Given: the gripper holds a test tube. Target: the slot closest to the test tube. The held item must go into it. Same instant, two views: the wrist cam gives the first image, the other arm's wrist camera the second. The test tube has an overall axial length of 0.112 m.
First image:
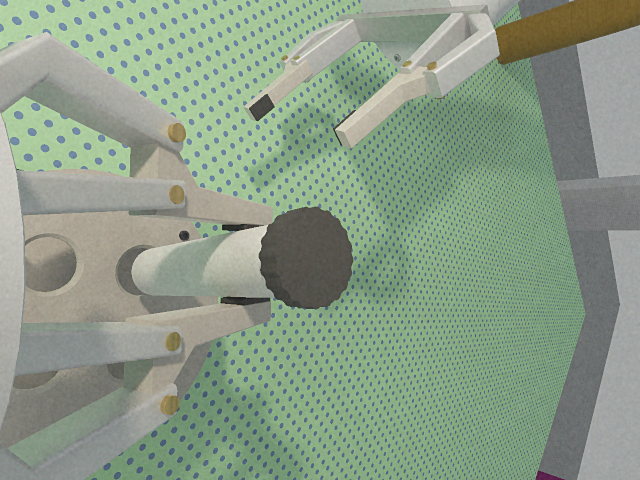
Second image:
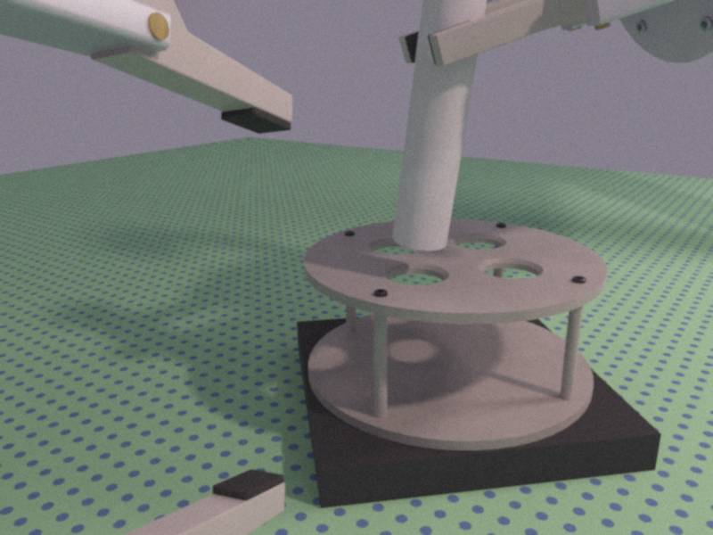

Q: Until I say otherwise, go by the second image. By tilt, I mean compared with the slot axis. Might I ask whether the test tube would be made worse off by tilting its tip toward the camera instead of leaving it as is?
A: No
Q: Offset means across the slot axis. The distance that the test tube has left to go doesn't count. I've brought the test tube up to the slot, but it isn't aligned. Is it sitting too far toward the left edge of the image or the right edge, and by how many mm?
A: The right edge, 1 mm
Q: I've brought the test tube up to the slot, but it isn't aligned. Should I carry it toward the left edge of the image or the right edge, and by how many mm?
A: The left edge, 1 mm
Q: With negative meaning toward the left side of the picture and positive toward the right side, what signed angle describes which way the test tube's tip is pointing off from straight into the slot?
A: -7°
